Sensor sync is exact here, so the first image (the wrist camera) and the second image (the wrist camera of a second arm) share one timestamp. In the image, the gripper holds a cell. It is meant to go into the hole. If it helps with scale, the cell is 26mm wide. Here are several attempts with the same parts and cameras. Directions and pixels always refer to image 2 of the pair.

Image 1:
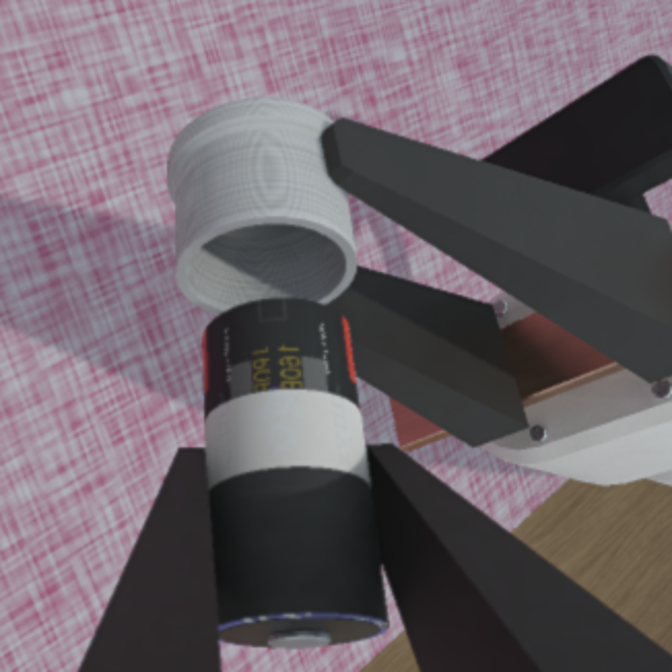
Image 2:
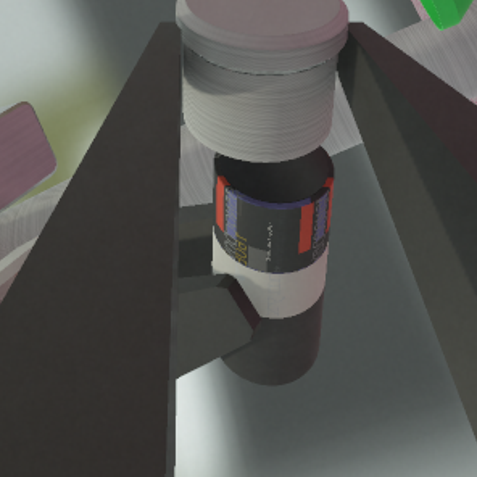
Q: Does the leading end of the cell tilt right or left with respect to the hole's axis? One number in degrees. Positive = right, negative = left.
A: -0.2
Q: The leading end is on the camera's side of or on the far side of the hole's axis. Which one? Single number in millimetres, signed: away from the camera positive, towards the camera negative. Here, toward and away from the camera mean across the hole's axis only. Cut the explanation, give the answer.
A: -4
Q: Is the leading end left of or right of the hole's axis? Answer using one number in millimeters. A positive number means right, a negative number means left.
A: +4

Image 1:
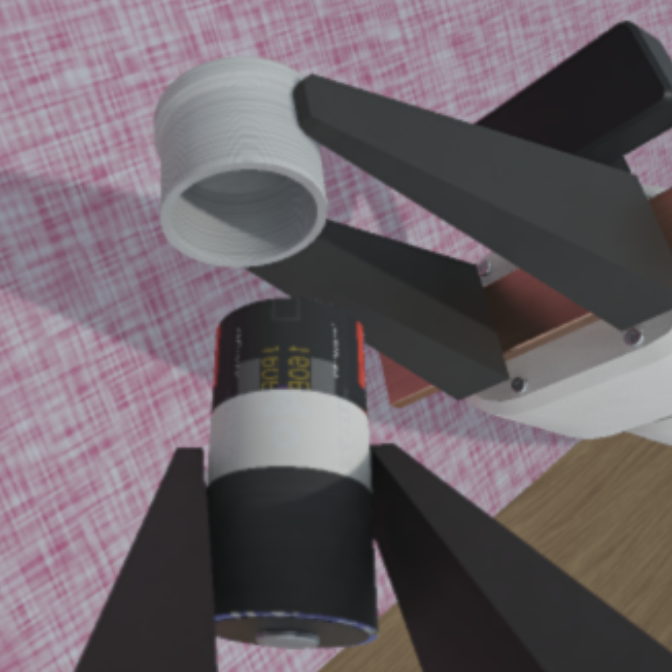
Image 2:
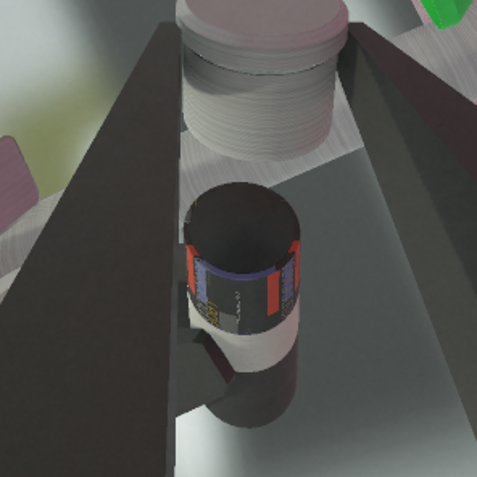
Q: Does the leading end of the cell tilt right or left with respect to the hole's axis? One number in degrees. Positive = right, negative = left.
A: -2.5
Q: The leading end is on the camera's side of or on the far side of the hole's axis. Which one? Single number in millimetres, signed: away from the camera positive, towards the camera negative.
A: -7
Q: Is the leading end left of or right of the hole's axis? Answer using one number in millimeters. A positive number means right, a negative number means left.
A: -2
